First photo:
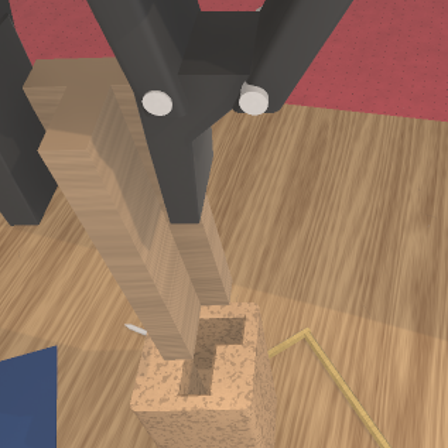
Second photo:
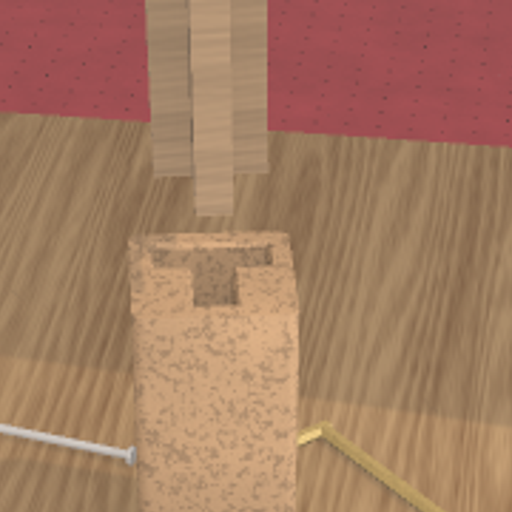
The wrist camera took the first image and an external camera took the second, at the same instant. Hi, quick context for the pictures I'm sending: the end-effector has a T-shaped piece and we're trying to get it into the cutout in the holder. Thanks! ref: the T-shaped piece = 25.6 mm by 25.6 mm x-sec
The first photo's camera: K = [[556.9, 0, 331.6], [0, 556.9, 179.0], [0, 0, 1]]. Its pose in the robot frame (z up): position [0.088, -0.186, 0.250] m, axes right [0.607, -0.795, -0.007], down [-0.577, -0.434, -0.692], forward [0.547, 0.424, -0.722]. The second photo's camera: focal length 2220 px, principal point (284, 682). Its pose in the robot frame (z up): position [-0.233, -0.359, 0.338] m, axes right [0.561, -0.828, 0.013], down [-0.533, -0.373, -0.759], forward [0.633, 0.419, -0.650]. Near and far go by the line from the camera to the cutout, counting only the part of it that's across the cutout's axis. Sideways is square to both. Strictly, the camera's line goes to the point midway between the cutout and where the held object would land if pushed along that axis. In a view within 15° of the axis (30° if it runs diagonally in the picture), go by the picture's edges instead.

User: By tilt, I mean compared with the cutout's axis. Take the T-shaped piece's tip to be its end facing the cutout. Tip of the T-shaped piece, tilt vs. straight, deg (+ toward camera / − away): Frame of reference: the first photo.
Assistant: -2°

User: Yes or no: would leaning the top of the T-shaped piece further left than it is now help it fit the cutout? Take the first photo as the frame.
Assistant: no
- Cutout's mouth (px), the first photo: (198, 353)
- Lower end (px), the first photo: (185, 318)
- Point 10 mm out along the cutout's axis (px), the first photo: (193, 338)
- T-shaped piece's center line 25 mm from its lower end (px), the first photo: (164, 274)
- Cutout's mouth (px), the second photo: (212, 273)
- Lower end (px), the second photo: (211, 184)
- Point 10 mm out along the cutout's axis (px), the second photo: (211, 234)
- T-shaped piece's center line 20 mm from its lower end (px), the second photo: (209, 103)
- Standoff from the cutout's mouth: 22.6 mm
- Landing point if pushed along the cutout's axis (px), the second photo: (212, 274)
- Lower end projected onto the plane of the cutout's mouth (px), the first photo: (199, 353)
